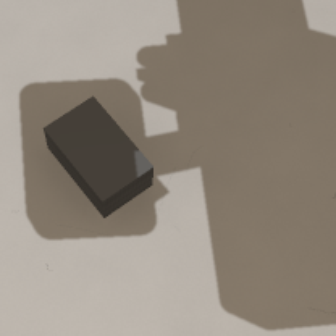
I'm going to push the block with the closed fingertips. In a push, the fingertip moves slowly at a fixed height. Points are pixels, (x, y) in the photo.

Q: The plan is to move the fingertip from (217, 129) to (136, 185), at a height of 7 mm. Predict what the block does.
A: It slides, and turns clockwise by about 40° (seen from above).
